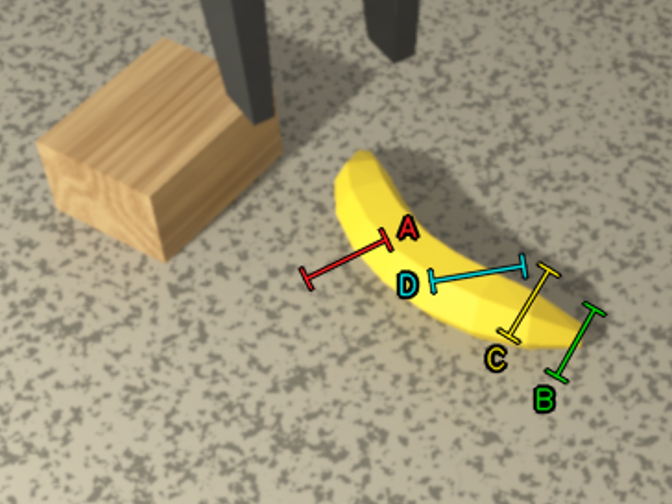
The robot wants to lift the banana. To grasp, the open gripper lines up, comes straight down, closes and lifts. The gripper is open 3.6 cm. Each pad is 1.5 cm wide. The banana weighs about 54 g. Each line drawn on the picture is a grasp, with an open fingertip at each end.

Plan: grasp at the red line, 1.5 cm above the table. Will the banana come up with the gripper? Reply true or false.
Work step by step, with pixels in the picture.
Open fingertips: [306, 278] and [386, 239]
Way in: a finger hits the banana at [402, 227].
Answer: false
